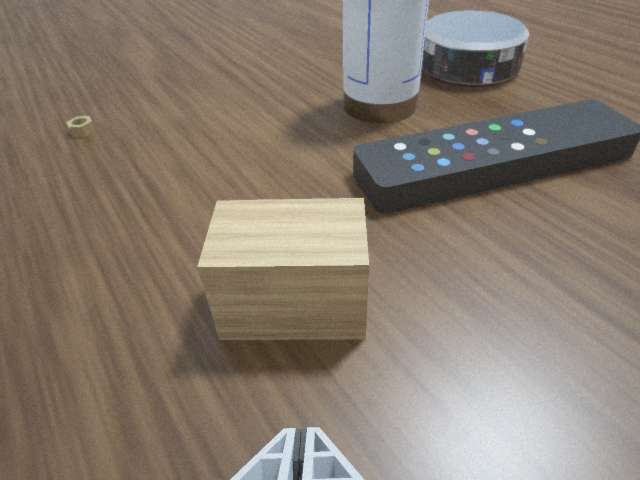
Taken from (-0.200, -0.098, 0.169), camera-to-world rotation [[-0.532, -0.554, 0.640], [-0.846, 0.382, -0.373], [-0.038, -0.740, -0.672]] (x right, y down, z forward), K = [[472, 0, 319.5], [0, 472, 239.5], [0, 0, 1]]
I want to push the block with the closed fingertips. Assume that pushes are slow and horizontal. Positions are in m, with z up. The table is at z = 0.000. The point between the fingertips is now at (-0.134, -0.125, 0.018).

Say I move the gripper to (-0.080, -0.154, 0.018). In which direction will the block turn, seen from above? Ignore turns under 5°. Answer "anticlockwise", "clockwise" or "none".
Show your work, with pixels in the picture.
The push goes from (301, 438) to (294, 294).
In the picture, it goes mostly up.
The center of mass is at (291, 269). Projected to the push's height, it's at (291, 276).
The push's line passes through the center of mass.
Pushing up, through the center of mass, slides it with almost no turn.
Answer: none

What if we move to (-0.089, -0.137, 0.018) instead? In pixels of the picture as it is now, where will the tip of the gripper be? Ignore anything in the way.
(269, 327)

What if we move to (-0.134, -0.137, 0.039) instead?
(331, 386)

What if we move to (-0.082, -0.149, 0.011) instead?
(286, 314)
